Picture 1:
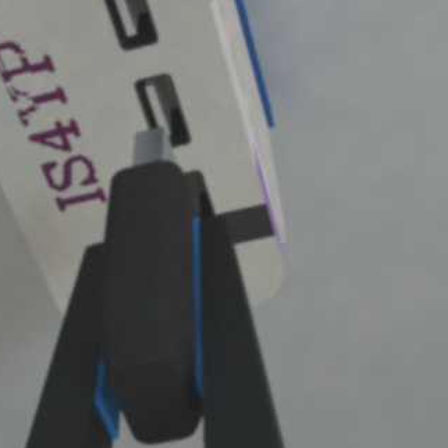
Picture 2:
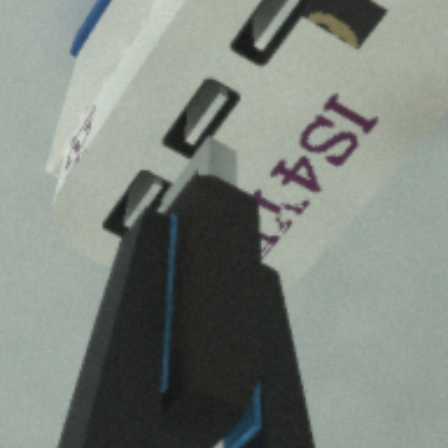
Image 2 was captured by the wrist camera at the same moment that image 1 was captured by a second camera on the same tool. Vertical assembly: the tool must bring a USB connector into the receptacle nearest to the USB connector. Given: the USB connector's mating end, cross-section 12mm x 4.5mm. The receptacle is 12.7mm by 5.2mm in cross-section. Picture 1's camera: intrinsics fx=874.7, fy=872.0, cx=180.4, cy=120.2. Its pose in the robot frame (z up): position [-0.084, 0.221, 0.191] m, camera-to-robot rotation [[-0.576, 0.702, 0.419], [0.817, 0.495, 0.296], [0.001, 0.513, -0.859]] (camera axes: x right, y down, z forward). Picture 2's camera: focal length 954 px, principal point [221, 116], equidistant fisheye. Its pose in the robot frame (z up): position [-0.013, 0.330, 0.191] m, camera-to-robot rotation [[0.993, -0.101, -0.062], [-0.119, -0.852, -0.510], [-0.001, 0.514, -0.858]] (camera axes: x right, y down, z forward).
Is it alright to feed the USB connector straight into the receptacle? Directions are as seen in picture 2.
Yes. It's lined up and straight, so slide it straight in.
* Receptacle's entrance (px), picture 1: [163, 112]
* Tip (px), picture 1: [161, 162]
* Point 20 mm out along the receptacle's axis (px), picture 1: [160, 185]
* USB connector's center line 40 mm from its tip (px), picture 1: [154, 371]
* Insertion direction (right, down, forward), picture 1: [0.00, -0.51, 0.86]
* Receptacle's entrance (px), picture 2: [200, 119]
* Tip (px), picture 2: [199, 174]
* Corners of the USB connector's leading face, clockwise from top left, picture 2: [208, 134], [237, 150], [190, 212], [161, 197]
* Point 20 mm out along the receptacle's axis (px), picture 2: [197, 199]
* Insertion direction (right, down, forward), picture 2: [0.00, -0.51, 0.86]
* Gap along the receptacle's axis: 14.2 mm
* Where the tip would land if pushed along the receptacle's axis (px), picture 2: [201, 119]
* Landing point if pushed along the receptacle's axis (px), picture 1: [162, 113]
